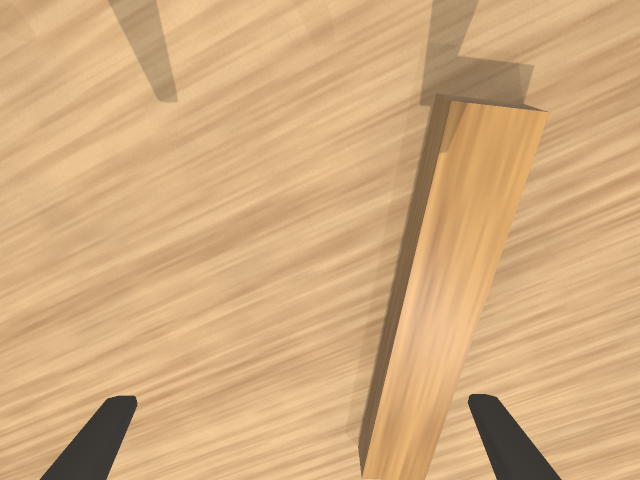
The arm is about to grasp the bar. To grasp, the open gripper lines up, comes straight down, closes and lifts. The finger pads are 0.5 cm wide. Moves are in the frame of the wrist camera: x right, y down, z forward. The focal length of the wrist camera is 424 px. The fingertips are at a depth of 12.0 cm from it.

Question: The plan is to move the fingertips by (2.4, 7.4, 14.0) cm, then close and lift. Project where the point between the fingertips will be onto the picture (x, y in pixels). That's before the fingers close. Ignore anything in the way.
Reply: (351, 435)

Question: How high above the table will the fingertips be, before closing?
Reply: 0.7 cm

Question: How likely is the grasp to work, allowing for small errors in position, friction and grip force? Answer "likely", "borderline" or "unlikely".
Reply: borderline

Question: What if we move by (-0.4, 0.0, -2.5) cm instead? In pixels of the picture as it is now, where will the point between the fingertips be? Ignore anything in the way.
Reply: (284, 441)

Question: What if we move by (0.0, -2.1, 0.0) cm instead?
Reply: (304, 325)

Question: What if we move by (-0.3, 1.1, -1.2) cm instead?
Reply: (289, 460)

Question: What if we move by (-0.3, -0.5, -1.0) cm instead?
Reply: (290, 396)

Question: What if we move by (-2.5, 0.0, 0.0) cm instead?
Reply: (216, 400)

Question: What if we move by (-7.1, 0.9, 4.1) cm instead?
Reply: (122, 381)

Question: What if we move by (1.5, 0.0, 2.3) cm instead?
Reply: (350, 373)
